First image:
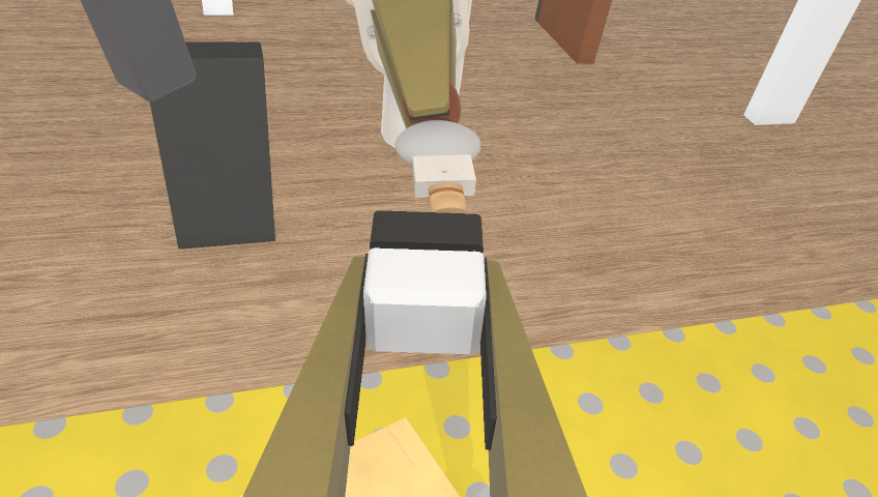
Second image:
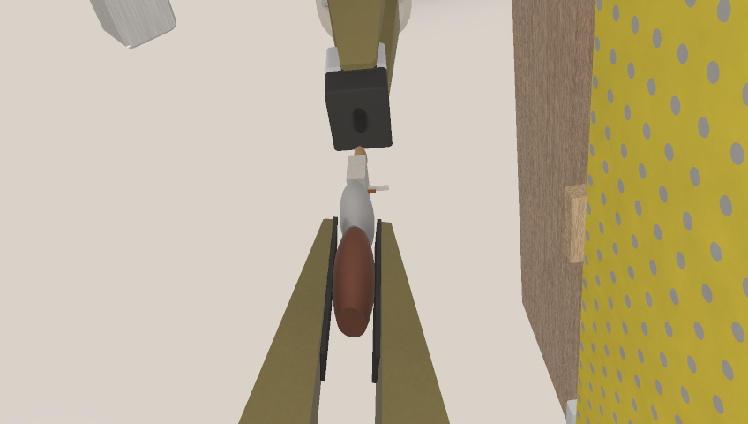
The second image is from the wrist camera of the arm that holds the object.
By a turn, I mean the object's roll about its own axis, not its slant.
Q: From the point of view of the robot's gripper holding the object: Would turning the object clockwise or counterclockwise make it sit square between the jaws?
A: Clockwise
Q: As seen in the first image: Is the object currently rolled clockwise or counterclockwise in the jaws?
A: Clockwise
